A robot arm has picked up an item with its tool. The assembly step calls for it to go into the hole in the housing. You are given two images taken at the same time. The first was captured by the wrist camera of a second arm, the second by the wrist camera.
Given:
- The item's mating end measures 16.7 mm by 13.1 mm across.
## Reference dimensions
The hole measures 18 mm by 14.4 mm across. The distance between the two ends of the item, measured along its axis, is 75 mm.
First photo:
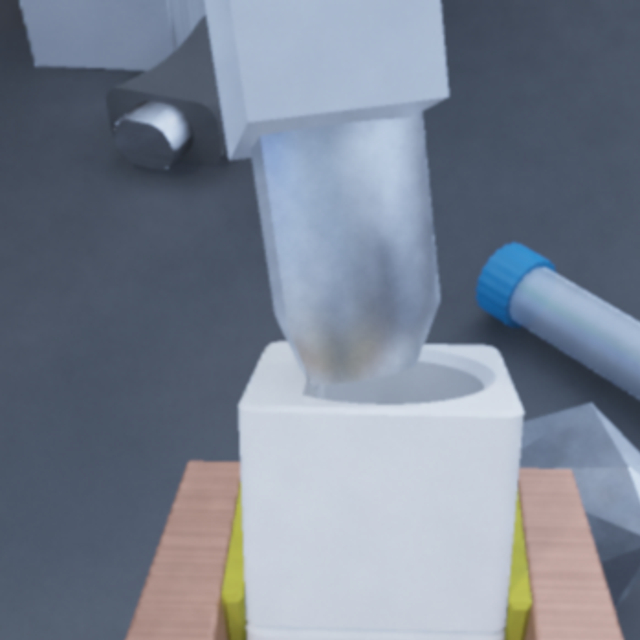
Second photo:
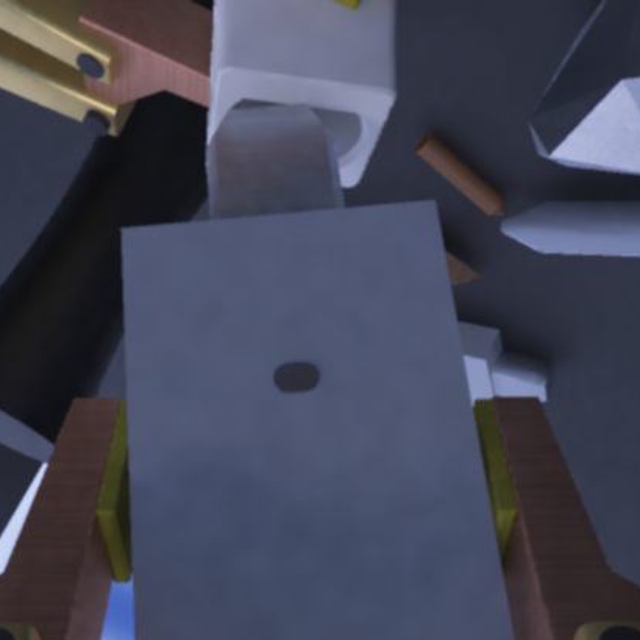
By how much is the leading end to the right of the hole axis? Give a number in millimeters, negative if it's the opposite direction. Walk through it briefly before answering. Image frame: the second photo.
Leading end at (268, 125), hole at (294, 135)
Gap along the axis ≈ 1.1 mm
Pushed straight in, it lands at (268, 118)
Its miss has a component of 26.8 px to the left
Scale that way ≈ 7.56 px/mm
Offset = 26.8 / 7.56 = 3.5 mm
Answer: -3.5
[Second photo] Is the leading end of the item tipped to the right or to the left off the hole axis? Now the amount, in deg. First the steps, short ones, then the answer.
Leading end at (268, 125)
50 mm back along its center line: (306, 487)
If it were straight, that would be at (255, 503)
The difference has a component of 50.1 px to the right
At about 8.77 px/mm, that's 50.1 / 8.77 = 5.7 mm
Its tail end leans asin(5.7 / 50) = 7° that way, so its leading end points to the left
Answer: 7° left
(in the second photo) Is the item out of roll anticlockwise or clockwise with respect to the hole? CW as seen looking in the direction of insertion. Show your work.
Across its leading end, its midline runs from (222, 129) to (313, 121)
Matched to the hole, that would run from (222, 123) to (312, 127)
So it's rolled about 11° anticlockwise
Answer: Anticlockwise
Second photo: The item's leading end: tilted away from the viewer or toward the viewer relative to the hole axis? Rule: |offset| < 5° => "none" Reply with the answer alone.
Away
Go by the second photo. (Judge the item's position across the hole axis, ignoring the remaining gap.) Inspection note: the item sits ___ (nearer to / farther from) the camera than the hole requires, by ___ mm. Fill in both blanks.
Nearer to, 3.5 mm
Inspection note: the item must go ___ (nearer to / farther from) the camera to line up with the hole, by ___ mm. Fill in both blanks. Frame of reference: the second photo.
Farther from, 3.5 mm
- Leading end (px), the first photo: (346, 371)
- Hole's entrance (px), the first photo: (381, 372)
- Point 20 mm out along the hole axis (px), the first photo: (387, 123)
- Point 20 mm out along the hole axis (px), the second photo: (291, 273)
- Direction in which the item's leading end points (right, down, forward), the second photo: [-0.10, -0.94, 0.34]
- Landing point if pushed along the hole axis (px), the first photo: (345, 384)
